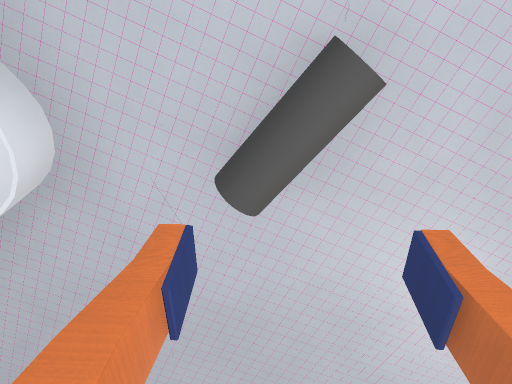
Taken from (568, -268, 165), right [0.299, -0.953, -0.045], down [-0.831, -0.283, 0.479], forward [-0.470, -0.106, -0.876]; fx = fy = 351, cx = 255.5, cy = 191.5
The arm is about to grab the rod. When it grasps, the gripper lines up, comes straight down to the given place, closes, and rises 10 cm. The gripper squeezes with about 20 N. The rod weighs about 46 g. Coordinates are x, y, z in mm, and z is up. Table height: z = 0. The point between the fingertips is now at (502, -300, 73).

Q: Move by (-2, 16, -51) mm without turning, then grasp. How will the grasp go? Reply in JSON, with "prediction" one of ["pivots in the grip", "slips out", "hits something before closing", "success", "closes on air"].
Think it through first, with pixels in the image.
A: Open fingertips: (183, 173) and (335, 175)
Their height above the table: 22 mm
Way in: clear.
The fingers overlap it by 6 mm from their tips.
They meet a corner or a slope.
That's too steep for friction to hold.
Answer: {"prediction": "slips out"}

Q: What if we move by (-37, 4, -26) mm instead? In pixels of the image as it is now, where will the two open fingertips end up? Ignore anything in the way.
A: (179, 272) and (335, 276)
